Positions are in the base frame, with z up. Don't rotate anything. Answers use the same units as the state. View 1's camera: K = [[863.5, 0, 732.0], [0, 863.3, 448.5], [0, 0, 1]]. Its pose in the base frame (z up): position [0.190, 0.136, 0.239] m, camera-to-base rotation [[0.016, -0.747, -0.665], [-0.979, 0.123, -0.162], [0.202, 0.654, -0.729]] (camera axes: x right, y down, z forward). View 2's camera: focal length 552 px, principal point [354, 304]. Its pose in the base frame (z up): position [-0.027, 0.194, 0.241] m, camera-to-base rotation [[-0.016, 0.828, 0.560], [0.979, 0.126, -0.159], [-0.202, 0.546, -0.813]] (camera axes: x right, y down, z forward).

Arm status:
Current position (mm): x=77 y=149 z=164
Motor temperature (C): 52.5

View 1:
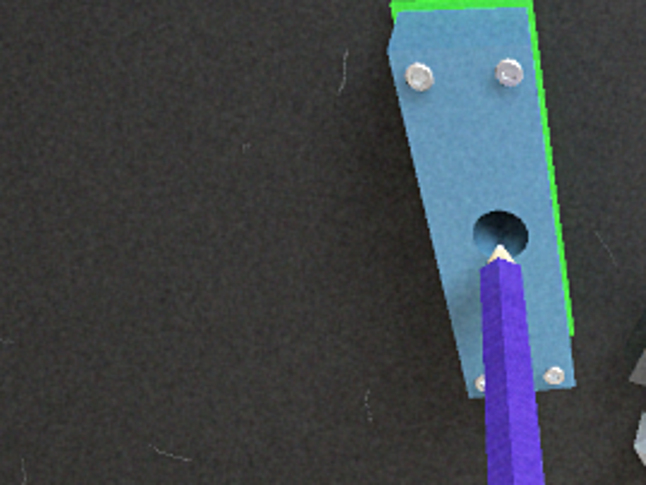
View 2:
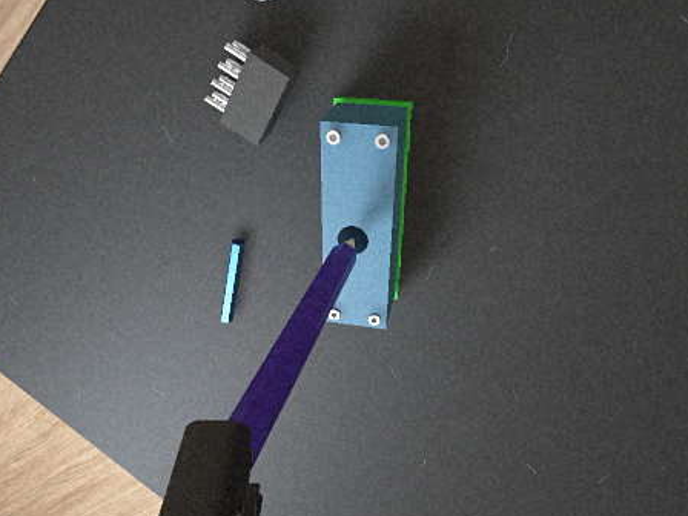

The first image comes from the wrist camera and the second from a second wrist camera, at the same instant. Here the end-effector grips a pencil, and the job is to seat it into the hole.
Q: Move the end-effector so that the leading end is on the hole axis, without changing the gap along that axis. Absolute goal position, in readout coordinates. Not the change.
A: x=79 y=148 z=164

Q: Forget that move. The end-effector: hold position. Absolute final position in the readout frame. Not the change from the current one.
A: x=77 y=149 z=164

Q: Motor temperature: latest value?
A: 52.5 C
